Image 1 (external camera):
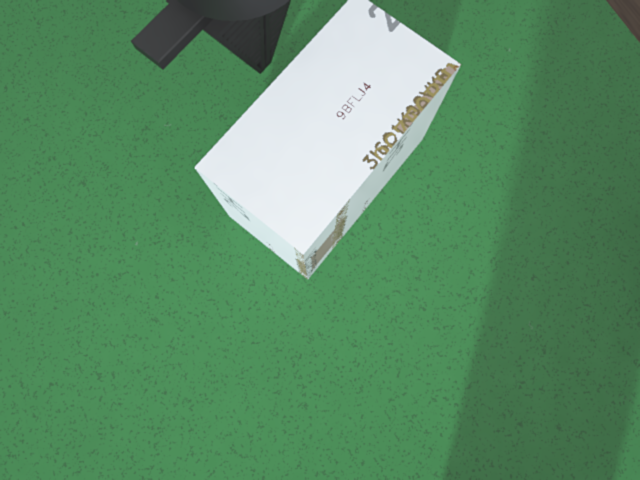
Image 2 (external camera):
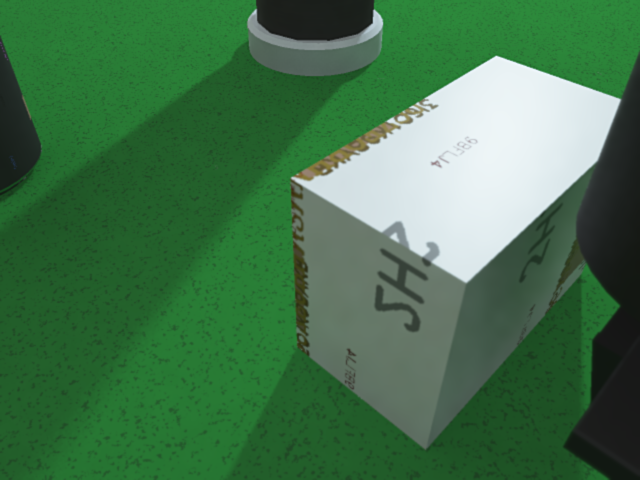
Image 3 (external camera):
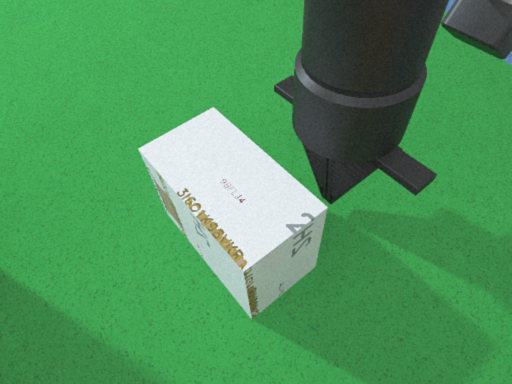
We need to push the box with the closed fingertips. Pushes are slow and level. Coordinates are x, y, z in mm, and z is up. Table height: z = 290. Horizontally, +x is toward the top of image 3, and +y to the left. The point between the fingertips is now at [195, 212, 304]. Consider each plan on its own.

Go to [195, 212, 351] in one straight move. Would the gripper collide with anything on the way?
No.

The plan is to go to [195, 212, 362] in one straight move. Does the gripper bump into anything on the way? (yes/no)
no

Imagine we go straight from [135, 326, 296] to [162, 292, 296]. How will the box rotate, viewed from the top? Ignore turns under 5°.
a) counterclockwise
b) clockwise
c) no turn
c
